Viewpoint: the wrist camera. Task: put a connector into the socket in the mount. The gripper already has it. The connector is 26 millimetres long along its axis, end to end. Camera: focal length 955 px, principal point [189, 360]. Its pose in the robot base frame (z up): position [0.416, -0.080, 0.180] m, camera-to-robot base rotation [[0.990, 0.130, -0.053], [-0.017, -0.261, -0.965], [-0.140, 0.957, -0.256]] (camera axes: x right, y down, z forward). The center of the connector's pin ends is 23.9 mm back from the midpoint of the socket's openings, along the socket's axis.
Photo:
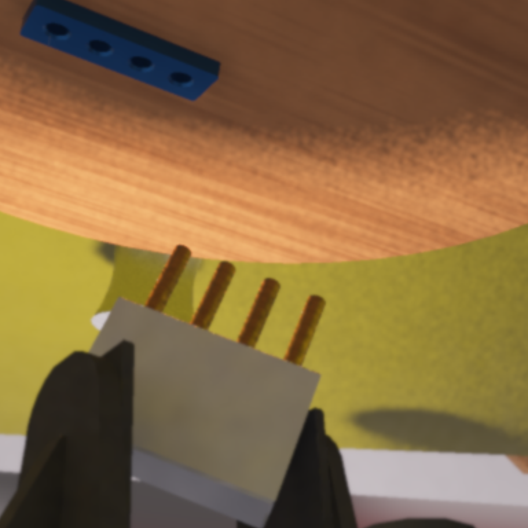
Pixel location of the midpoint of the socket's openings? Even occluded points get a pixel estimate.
[120, 56]
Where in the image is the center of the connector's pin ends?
[249, 275]
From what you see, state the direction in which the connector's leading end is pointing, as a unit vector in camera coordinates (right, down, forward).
[0.36, -0.76, 0.55]
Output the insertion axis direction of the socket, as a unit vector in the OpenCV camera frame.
[0.14, -0.96, 0.26]
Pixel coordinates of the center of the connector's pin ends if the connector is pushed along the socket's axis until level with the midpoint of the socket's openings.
[275, 78]
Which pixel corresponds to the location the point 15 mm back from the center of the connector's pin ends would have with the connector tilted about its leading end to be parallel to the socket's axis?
[231, 412]
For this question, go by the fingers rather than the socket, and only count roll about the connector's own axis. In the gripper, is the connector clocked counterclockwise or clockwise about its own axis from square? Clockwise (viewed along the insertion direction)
Counterclockwise
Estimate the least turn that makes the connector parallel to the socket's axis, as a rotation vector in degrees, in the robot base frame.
[20, 13, 0]
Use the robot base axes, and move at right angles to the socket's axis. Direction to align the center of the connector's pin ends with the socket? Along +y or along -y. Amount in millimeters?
1 mm +y
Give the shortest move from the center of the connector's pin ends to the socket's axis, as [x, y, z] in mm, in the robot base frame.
[-17.7, 0.9, 0.0]
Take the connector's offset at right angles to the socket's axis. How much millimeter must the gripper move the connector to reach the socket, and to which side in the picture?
18 mm to the left
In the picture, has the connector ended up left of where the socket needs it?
No
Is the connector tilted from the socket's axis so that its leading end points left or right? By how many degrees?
14.8° right
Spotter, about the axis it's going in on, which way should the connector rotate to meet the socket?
Clockwise
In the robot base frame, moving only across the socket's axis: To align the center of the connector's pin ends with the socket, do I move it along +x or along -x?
-x
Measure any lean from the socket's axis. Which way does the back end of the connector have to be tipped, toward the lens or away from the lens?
Away from the lens
